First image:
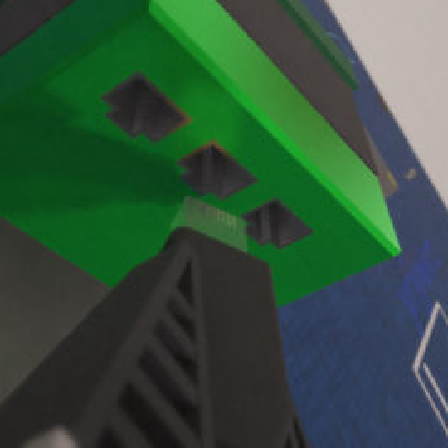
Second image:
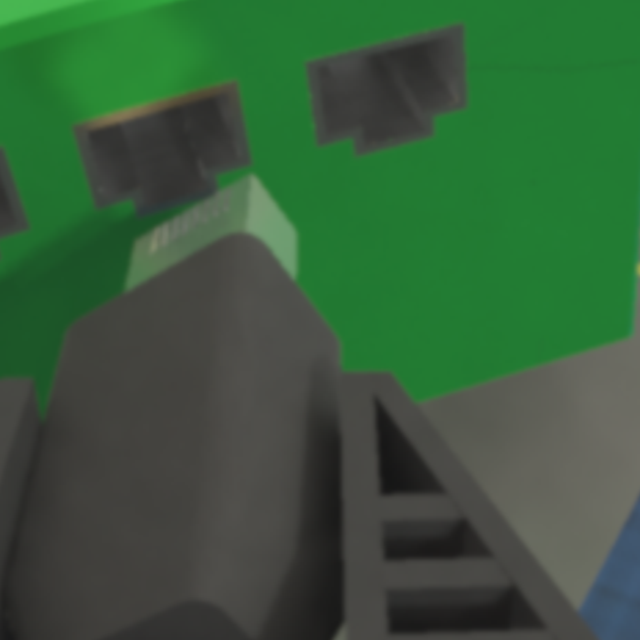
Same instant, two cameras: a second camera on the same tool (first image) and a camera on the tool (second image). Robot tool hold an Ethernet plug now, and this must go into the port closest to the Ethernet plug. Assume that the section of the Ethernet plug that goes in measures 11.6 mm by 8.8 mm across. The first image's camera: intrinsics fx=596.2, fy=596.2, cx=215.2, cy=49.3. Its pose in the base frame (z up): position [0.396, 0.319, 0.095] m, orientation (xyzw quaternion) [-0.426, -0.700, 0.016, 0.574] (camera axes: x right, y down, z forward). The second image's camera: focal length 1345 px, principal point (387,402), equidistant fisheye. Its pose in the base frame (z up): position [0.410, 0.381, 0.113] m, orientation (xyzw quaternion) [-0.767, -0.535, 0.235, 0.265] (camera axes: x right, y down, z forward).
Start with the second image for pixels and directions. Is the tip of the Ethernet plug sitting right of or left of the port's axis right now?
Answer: Right
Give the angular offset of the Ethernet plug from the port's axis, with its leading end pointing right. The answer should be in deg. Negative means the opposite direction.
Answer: 14
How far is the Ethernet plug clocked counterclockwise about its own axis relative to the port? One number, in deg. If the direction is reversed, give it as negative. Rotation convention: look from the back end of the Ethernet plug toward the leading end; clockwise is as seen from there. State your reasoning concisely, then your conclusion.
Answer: Across its leading end, its midline runs from (159,267) to (275,201)
Matched to the port, that would run from (147,244) to (285,226)
So it's rolled about 24° counterclockwise
Answer: 24
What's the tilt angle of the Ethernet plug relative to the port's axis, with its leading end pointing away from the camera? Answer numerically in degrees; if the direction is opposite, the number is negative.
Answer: 13
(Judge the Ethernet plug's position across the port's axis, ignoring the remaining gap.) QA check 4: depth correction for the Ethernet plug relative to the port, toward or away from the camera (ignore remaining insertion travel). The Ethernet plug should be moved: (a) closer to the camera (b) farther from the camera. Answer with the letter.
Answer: a
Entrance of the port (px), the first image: (217,171)
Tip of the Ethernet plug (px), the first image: (207,221)
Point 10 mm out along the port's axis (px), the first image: (219,213)
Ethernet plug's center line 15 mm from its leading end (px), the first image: (207,274)
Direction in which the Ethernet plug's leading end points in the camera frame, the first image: [-0.01, -0.29, 0.96]
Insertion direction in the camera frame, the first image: [-0.02, -0.58, 0.82]
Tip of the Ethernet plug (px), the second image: (216,235)
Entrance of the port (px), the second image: (164,145)
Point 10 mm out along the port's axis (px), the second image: (188,215)
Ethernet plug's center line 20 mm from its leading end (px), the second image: (197,381)
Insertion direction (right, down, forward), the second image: [-0.32, -0.70, 0.64]
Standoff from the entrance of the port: 8.5 mm
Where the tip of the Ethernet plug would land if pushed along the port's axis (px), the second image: (194,175)
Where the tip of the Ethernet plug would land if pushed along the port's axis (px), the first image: (207,185)
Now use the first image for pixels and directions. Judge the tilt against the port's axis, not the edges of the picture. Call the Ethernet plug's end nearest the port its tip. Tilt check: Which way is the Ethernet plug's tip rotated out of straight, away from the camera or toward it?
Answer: The tip is rotated 19° away from the camera.
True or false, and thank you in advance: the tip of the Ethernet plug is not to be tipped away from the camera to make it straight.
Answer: True
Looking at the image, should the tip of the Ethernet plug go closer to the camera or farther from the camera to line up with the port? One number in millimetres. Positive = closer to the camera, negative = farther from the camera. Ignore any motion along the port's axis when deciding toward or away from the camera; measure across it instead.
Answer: 4.0
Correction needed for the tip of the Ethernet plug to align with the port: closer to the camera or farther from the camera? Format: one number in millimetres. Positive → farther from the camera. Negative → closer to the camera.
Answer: -4.0
